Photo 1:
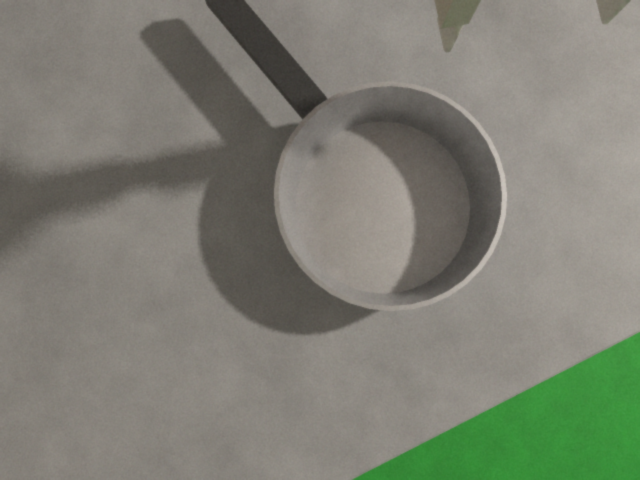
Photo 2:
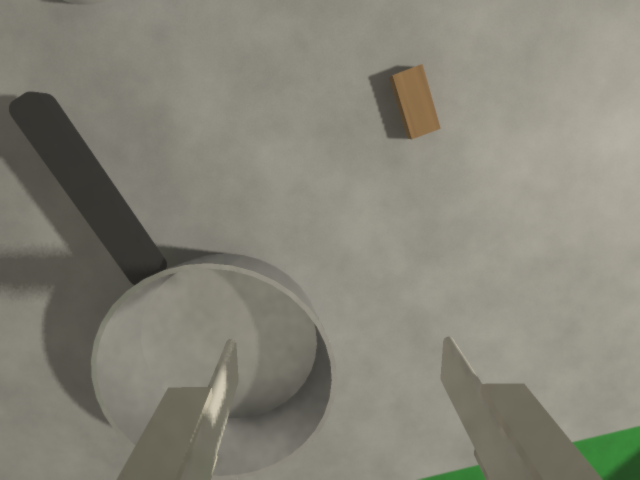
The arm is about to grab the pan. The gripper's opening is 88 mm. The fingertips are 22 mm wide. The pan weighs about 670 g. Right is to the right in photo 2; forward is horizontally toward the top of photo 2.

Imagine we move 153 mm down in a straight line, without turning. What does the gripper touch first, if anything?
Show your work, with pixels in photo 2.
Path of the gripper's tip: (339, 359) to (328, 256)
Height above the table: 147 mm to -5 mm
After 93 mm, a finger hits the pan at (261, 275).
Answer: The pan
